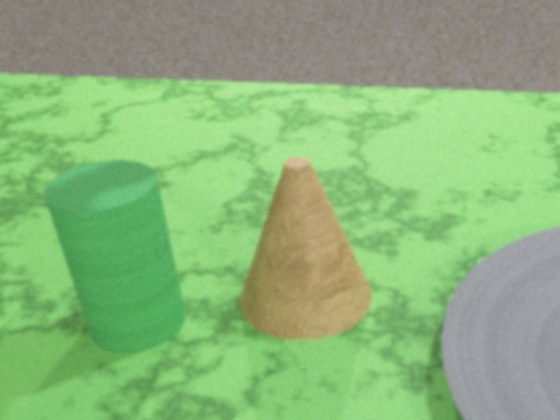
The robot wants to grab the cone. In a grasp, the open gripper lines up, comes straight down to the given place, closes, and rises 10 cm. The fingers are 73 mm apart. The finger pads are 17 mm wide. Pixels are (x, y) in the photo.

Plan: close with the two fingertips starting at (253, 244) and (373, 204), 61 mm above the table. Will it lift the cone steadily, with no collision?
No.
